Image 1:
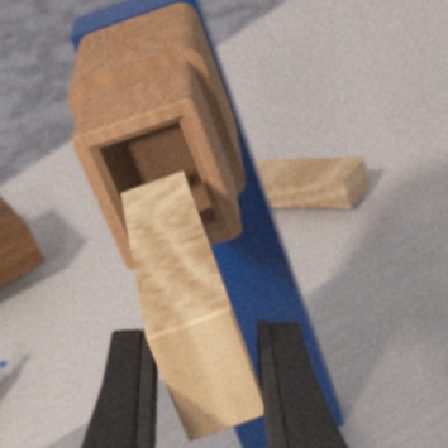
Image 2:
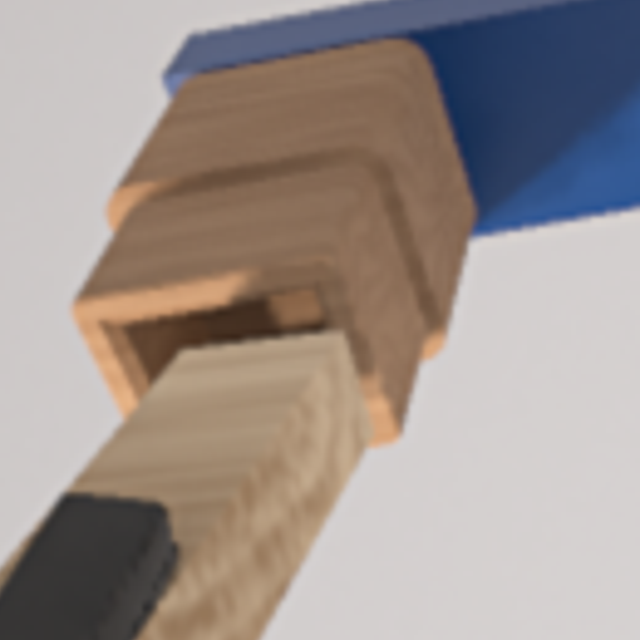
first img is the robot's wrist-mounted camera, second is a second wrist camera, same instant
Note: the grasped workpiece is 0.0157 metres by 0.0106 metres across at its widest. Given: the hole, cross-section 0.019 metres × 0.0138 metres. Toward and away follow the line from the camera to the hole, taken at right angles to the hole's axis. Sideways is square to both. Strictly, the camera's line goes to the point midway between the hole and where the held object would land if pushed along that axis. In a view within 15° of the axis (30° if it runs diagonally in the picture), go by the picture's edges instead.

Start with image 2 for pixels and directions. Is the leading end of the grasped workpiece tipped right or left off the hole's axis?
right

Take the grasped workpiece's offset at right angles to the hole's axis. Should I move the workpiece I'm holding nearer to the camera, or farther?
I should move it farther.

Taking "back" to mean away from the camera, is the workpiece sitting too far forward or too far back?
too far forward

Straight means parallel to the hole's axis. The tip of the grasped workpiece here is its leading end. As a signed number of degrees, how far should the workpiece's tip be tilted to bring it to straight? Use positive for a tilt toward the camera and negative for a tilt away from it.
+2.9°

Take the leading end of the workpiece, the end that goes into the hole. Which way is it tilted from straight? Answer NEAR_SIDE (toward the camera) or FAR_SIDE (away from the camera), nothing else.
FAR_SIDE

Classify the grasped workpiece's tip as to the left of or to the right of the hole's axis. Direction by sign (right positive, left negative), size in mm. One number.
3.9

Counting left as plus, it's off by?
-3.9 mm

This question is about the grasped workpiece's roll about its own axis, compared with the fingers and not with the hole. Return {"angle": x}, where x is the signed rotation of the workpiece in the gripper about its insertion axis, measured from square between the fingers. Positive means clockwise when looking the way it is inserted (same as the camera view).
{"angle": -16.1}
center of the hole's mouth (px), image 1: [159, 188]
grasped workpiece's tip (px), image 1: [168, 224]
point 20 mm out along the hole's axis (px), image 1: [159, 245]
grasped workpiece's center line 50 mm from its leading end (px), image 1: [207, 368]
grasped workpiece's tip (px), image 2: [281, 391]
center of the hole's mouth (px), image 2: [240, 375]
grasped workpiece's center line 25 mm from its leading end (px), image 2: [189, 523]
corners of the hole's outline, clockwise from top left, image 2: [116, 329], [310, 295], [359, 419], [175, 450]
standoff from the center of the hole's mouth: 3.9 mm
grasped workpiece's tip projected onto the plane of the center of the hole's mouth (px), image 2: [289, 369]
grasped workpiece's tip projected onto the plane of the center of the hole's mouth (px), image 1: [167, 213]
